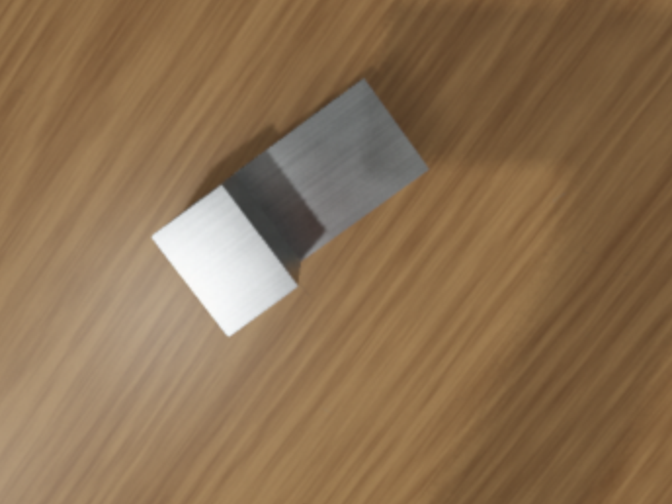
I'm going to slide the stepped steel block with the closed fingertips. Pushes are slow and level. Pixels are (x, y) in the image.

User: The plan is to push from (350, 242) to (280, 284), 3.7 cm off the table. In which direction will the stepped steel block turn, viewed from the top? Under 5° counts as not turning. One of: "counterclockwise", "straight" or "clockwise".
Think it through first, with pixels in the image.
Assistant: In the image, it goes mostly left.
The center of mass is at (272, 215). Projected to the push's height, it's at (269, 222).
The push's line passes below the center of mass.
Pushing left, below the center of mass, turns it clockwise.
Answer: clockwise
